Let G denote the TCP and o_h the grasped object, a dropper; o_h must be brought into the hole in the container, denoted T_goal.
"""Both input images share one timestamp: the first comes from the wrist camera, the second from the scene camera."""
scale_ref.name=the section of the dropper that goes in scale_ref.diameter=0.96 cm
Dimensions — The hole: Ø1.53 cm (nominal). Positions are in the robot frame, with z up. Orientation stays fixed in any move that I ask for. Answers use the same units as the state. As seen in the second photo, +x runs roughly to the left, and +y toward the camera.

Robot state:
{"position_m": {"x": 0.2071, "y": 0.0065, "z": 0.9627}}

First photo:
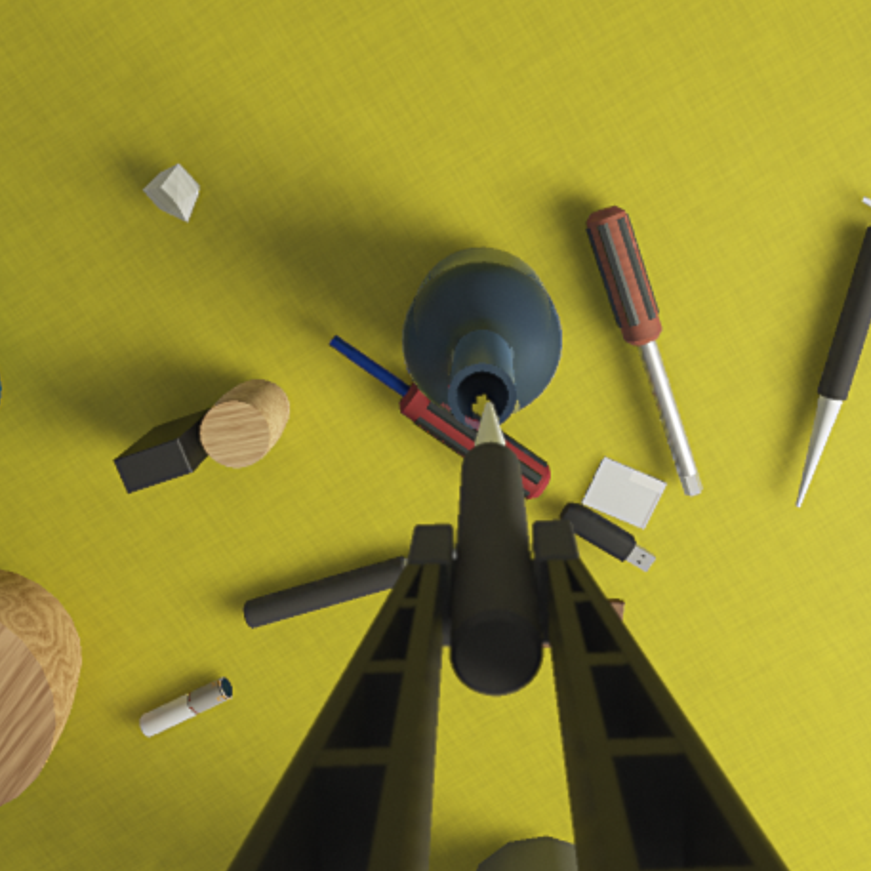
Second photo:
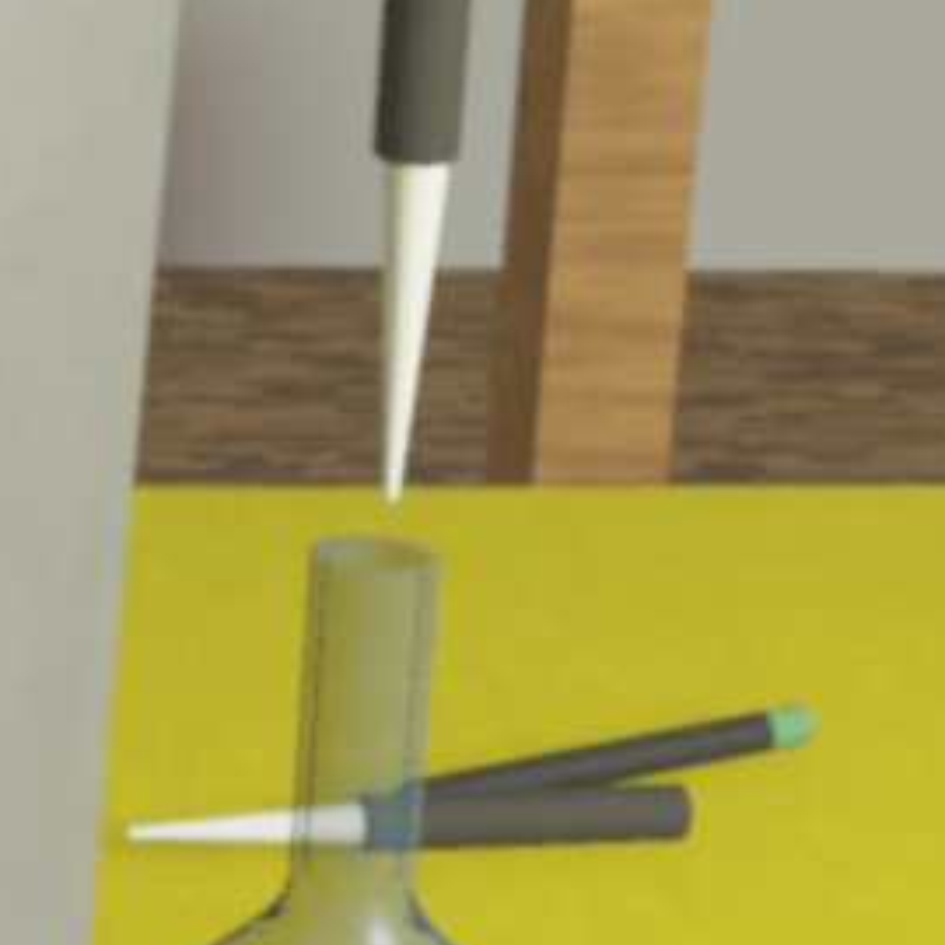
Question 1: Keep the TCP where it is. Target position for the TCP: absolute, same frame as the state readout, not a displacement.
{"x": 0.2071, "y": 0.0065, "z": 0.9627}
